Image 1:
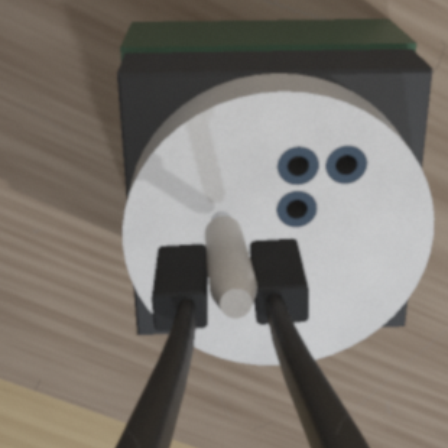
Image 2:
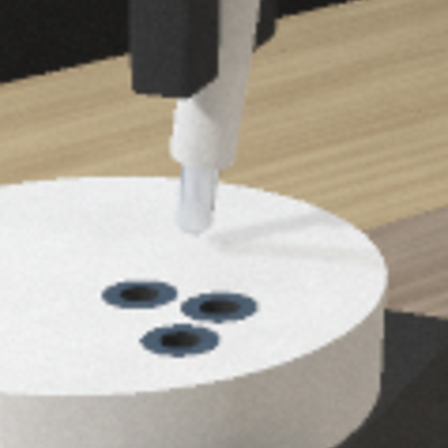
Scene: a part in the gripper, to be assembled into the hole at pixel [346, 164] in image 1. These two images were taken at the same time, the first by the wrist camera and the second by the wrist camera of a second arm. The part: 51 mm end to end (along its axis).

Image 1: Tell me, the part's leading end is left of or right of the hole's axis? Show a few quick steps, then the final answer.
Leading end at [221, 220], hole at [346, 164]
Gap along the axis ≈ 2.5 mm
Pushed straight in, it lands at [220, 215]
Its miss has a component of 133.7 px left
Scale that way ≈ 3.85 px/mm
Offset = 133.7 / 3.85 = 34.7 mm
=> Left

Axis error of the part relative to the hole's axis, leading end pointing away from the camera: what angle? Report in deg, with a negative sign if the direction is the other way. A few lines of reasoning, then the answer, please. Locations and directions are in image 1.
If it were straight, the part would be seen about 28° from end-on
It's seen about 18° from end-on
Its rear end leans 28 - 18 = 10° closer to the camera, so its leading end points farther from the camera
=> +10

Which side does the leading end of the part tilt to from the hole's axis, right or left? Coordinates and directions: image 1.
Left

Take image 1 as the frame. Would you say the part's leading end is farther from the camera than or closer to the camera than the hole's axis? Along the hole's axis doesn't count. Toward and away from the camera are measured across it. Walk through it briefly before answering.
Image 1: leading end at [221, 220], hole at [346, 164]
Image 2: leading end at [192, 228], hole at [180, 340]
Let g be the gap along the axis, d the offset away from image 1's camera, and s the offset to the right in image 1
s ≈ -34.8 mm
In image 1 it looks 0.0 mm out along the axis: 0.44 g + 0.88 d + 0.19 s = 0.0
In image 2 it looks 15.6 mm out along the axis: 0.93 g + 0.09 d - 0.37 s = 15.6
Solving: g = 2.3 mm, d = 6.4 mm
=> Farther
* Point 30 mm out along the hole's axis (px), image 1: [371, 220]
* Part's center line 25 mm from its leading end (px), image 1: [227, 254]
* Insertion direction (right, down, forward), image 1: [-0.05, -0.40, 0.92]
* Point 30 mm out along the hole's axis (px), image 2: [178, 107]
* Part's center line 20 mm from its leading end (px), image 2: [212, 92]
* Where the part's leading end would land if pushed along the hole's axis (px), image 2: [192, 245]

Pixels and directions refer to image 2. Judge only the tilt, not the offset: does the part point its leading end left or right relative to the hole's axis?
Left

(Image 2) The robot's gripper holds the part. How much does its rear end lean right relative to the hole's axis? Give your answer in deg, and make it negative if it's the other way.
+8
